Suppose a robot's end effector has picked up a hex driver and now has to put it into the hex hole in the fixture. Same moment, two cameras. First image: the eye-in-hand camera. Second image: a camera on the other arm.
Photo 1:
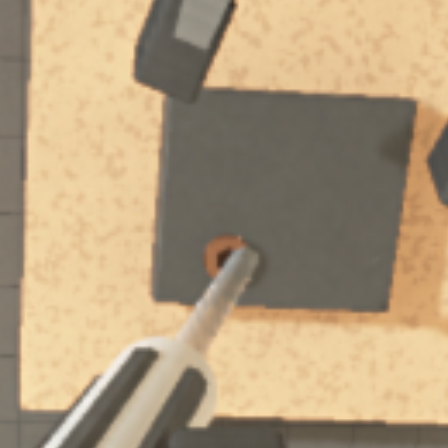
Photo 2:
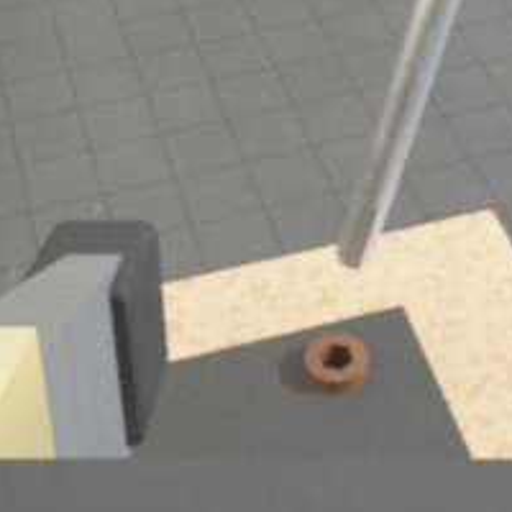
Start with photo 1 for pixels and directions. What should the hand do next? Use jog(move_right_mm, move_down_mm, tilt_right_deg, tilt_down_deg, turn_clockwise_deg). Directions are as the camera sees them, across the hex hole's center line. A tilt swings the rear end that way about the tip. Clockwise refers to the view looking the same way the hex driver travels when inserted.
jog(1.3, 4.5, 17, -1, 3)
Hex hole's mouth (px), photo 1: [228, 260]
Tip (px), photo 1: [245, 258]
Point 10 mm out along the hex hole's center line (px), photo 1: [237, 270]
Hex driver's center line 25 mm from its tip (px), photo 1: [226, 288]
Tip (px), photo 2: [351, 260]
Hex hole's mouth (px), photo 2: [336, 356]
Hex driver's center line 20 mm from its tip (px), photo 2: [394, 131]
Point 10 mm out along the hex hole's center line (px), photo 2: [333, 311]
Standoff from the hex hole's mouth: 23.9 mm
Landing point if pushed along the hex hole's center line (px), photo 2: [355, 377]
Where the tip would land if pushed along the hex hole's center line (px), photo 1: [223, 237]

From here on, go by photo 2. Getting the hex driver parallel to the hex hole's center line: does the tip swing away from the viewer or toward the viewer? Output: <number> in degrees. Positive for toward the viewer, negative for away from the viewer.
-6
